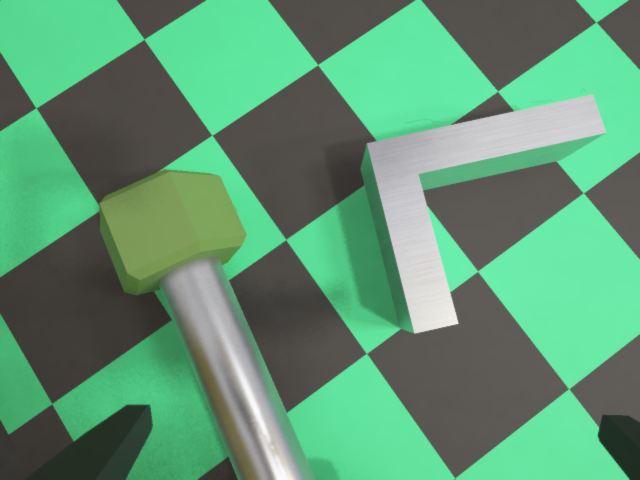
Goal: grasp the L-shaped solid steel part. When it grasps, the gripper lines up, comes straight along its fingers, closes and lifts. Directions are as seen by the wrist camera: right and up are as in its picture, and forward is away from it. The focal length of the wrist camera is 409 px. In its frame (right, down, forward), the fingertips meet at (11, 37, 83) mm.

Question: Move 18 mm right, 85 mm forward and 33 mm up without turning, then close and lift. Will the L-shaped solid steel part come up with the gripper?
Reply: Yes.
